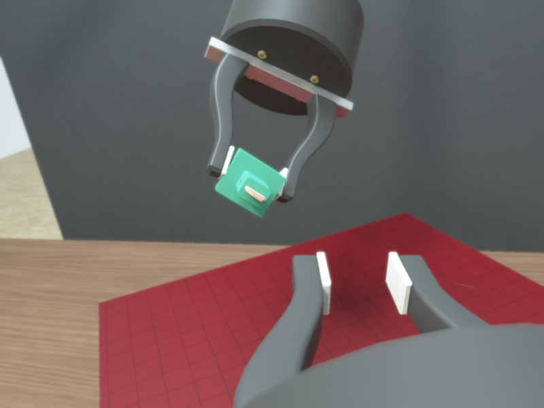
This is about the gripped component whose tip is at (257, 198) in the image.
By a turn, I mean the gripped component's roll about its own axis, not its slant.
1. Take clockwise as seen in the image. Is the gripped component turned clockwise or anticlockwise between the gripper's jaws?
Clockwise
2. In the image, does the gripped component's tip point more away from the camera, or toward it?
Toward
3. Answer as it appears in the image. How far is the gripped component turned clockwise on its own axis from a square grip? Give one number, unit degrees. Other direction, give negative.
10
